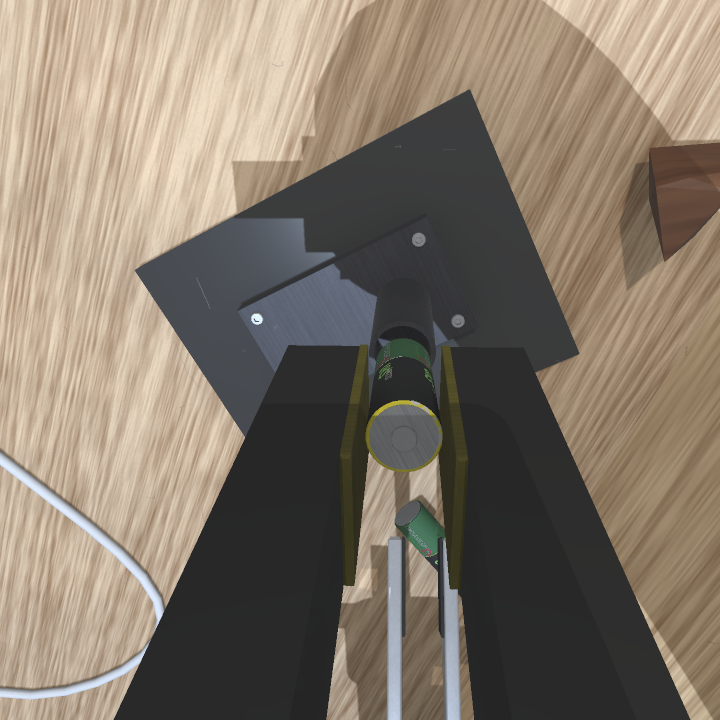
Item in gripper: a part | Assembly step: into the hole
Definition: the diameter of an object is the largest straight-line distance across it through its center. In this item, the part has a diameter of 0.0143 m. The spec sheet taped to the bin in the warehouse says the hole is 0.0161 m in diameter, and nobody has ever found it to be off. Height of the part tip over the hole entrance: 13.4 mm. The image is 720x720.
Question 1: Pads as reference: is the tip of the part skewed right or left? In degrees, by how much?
0°
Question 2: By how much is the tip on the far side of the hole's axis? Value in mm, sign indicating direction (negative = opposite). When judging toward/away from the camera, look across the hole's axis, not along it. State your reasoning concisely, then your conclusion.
Tip at (403, 364), hole at (402, 352)
Gap along the axis ≈ 13.4 mm
Pushed straight in, it lands at (403, 345)
Its miss has a component of 7.4 px toward the camera
Scale that way ≈ 3.29 px/mm
Offset = 7.4 / 3.29 = 2.2 mm
Answer: -2.2
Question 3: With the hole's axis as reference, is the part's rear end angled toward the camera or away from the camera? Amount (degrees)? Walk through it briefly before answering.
If it were straight, the part would be seen about 24° from end-on
It's seen about 16° from end-on
Its rear end leans 24 - 16 = 8° toward the camera, so its tip points away from the camera
Answer: 8° toward
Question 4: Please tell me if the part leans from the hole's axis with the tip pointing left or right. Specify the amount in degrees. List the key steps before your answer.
Tip at (403, 364)
50 mm back along its center line: (403, 437)
If it were straight, that would be at (401, 472)
The difference has a component of 1.9 px right
At about 5.38 px/mm, that's 1.9 / 5.38 = 0.4 mm
Its rear end leans asin(0.4 / 50) = 0° that way
Answer: 0°
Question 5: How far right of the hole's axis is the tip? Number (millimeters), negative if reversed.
0.3
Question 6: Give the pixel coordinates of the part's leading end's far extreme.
(402, 390)
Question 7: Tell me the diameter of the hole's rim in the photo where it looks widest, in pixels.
57
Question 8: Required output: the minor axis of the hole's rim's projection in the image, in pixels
52
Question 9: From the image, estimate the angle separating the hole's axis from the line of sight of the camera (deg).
23
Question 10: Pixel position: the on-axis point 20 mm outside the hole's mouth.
(401, 383)
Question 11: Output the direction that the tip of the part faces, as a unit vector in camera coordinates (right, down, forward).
[0.05, -0.26, 0.96]
